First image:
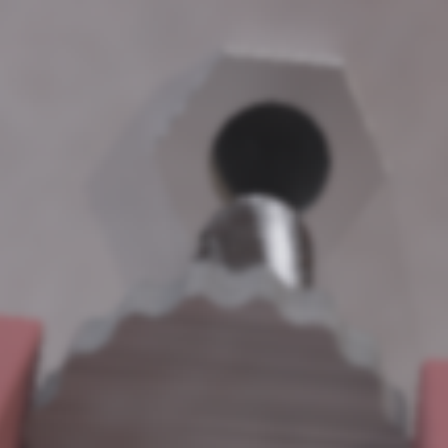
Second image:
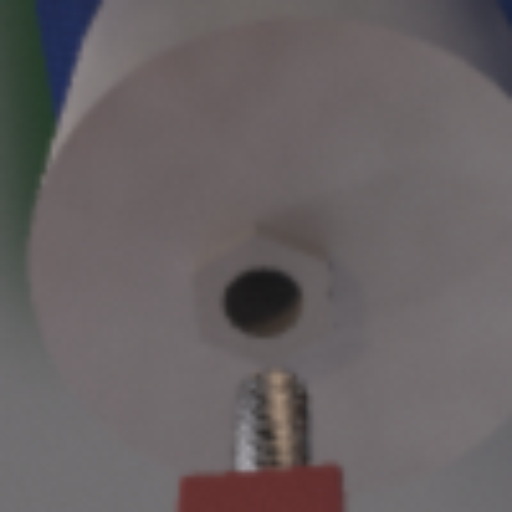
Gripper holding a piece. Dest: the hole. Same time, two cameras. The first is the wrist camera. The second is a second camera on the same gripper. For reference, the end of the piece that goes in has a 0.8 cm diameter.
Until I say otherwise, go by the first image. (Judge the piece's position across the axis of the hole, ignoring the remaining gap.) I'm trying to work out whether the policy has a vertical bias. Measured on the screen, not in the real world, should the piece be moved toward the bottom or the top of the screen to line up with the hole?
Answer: Top
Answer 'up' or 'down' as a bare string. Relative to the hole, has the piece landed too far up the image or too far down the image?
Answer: down
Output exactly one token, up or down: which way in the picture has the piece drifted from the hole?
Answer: down
